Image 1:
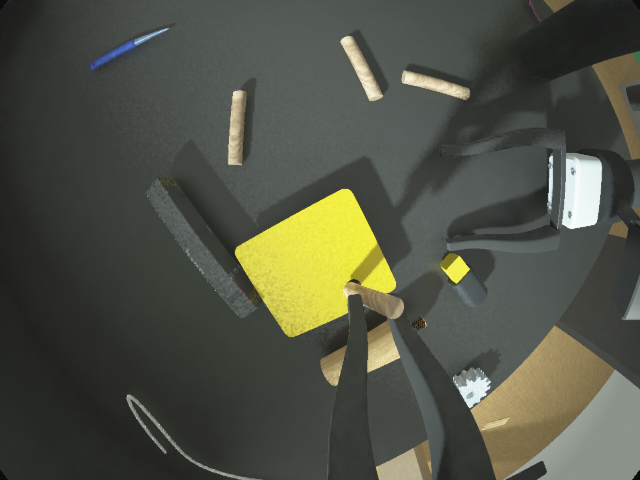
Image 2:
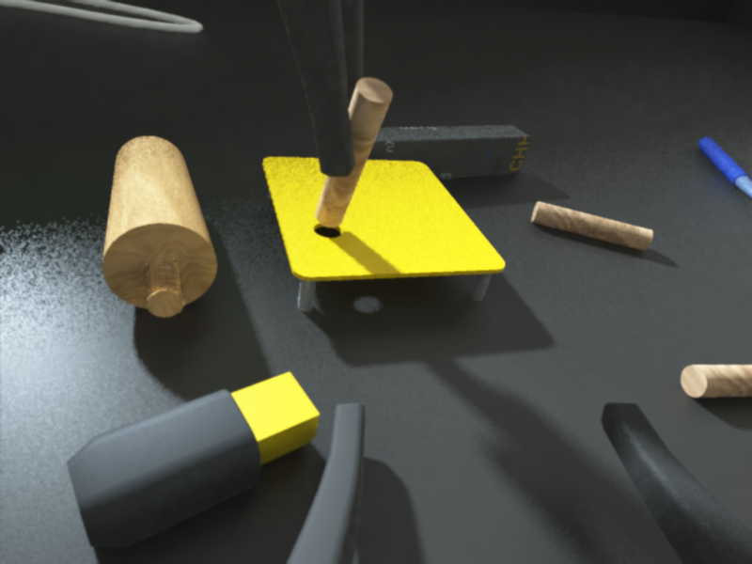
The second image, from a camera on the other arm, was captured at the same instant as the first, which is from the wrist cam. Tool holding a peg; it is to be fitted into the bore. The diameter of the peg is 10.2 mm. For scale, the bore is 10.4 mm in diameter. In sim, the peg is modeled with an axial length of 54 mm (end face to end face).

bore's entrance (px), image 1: (353, 286)
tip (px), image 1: (350, 289)
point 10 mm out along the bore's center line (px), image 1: (355, 292)
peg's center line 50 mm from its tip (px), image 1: (390, 306)
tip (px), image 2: (329, 216)
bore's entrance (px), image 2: (328, 230)
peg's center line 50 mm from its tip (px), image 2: (370, 100)
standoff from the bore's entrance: 4 mm
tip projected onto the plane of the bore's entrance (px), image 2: (327, 226)
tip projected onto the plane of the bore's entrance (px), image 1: (349, 287)
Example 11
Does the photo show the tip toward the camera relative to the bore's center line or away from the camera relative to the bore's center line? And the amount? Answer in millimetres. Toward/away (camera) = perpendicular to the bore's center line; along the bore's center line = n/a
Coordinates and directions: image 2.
away, 3 mm
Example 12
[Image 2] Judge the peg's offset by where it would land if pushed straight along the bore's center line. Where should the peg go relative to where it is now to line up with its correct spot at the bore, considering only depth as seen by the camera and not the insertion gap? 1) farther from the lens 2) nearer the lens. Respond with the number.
2
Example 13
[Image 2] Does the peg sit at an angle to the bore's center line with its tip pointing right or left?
left
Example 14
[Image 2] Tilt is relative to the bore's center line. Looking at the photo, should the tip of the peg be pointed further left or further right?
It should be pointed further right.
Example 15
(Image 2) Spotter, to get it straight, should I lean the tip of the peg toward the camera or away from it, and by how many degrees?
Toward the camera, 19°
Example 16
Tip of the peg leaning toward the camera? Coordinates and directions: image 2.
No
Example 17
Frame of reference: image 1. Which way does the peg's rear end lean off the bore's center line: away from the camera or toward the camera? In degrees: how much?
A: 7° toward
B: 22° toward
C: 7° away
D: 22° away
A
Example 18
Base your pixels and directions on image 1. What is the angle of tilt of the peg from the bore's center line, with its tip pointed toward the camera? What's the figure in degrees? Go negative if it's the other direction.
-7
